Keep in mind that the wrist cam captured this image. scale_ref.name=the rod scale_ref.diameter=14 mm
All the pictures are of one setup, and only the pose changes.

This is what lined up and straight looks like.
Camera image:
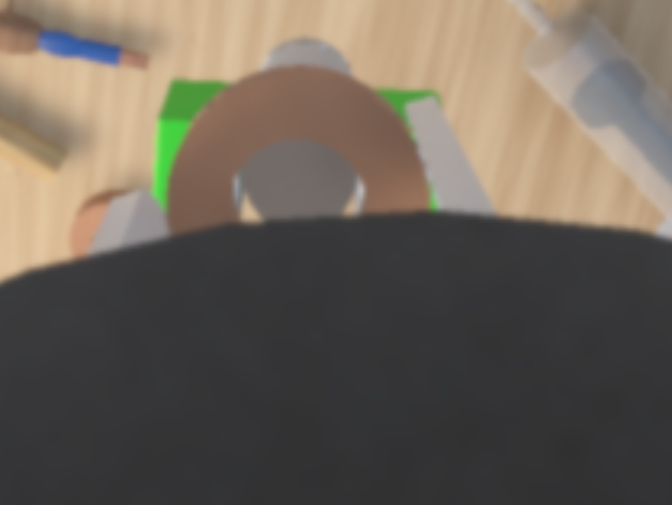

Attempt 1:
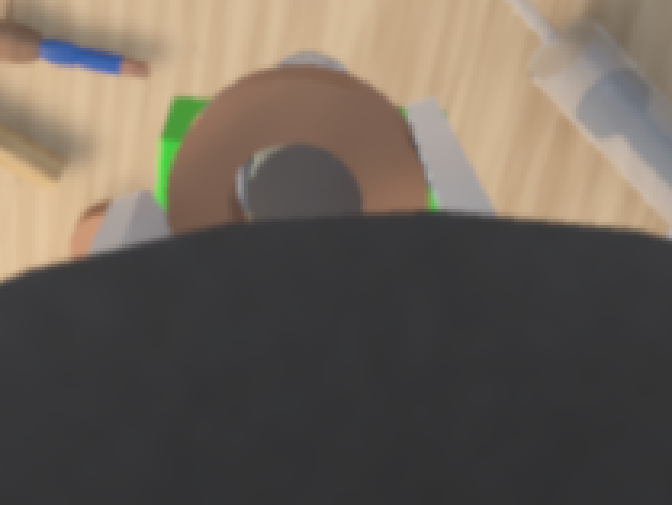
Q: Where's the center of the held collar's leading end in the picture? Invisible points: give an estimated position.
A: (301, 186)

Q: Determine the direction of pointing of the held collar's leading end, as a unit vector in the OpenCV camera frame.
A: [0.11, -0.19, 0.97]
